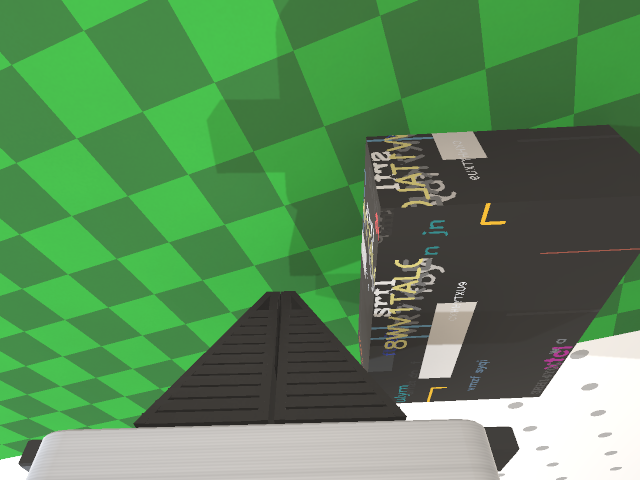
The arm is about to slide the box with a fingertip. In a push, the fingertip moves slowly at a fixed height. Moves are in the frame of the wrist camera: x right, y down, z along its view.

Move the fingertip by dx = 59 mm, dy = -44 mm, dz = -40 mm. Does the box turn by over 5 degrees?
Yes.

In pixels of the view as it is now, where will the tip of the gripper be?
[512, 142]

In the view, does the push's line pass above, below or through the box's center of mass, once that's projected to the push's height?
Above it
